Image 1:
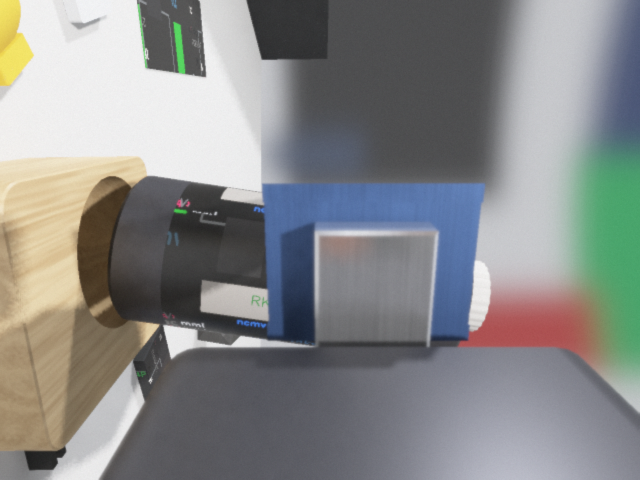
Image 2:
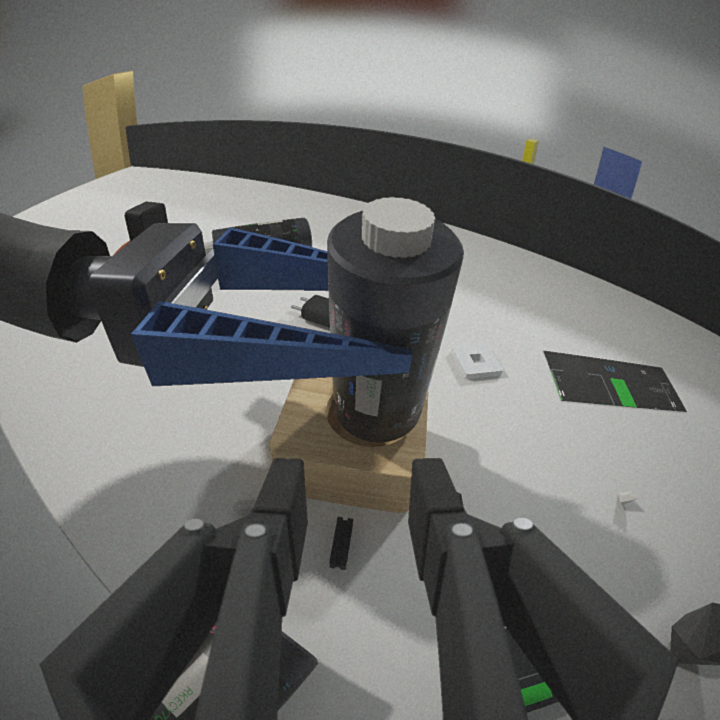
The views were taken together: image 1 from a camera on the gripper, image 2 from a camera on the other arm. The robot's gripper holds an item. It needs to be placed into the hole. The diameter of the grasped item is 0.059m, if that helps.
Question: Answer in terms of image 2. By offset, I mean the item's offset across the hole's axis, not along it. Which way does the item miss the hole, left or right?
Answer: right

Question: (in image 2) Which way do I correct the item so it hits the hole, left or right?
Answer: left
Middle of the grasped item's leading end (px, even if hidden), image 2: [377, 404]
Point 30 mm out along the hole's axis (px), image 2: [374, 379]
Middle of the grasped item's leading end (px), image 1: [138, 246]

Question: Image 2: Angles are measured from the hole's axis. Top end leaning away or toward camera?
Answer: toward
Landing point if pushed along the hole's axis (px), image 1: [122, 246]
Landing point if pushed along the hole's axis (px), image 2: [376, 411]
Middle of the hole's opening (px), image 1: [118, 251]
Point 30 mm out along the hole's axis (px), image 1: [193, 250]

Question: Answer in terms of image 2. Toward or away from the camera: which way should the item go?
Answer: Toward the camera

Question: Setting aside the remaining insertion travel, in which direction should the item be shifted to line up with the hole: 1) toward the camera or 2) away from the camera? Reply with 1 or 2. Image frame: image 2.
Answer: 1
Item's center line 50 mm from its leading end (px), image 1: [260, 264]
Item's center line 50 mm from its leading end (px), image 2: [383, 356]
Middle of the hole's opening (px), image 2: [370, 411]

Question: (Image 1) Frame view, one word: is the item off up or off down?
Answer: up

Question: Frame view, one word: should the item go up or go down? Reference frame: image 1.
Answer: down

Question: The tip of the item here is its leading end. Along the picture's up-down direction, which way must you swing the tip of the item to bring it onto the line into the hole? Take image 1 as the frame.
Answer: Downward
